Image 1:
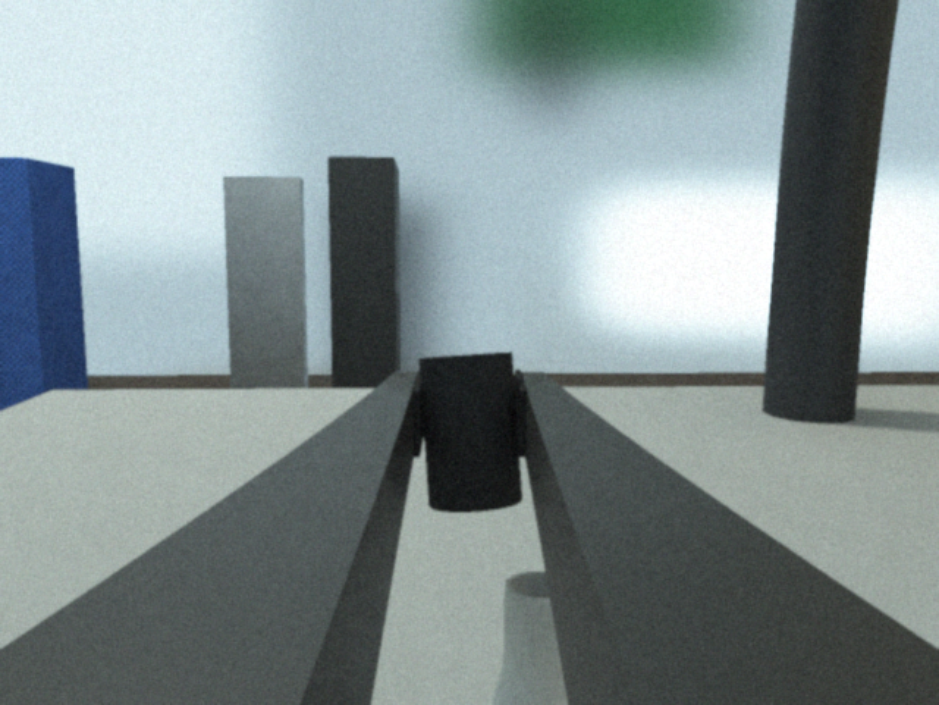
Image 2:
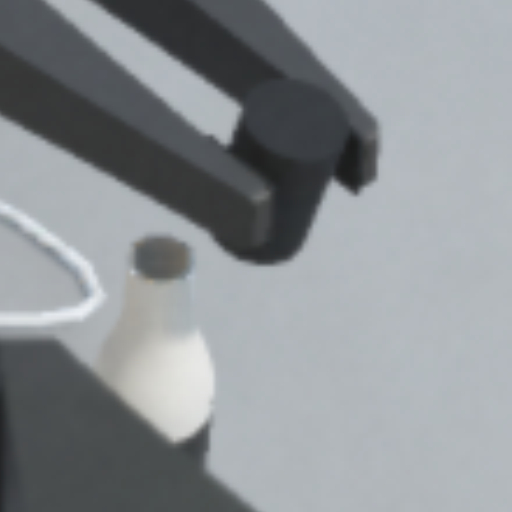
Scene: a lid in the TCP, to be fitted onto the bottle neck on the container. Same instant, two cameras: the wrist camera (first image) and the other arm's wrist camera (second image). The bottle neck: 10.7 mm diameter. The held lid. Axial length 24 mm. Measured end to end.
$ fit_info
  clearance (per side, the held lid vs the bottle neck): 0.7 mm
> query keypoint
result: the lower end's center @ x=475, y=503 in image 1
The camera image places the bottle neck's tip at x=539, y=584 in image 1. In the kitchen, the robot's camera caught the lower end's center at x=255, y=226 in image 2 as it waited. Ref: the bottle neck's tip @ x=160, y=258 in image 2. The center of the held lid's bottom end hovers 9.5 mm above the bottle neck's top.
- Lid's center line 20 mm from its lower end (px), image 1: x=467, y=381
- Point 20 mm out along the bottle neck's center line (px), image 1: x=541, y=457
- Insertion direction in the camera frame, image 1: [-0.01, 0.99, 0.14]
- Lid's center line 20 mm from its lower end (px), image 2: x=288, y=138
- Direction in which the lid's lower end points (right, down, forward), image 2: [-0.11, 0.60, 0.79]
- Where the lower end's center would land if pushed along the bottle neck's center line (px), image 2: x=250, y=269
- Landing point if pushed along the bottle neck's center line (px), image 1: x=475, y=559

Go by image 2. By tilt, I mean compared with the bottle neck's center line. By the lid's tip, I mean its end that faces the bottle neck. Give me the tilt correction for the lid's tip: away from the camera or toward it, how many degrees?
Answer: Toward the camera, 4°

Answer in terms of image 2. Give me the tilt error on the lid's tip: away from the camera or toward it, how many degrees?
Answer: Away from the camera, 4°

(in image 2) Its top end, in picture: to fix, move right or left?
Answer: left

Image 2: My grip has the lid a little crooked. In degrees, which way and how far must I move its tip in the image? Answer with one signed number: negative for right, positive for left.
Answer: -9°
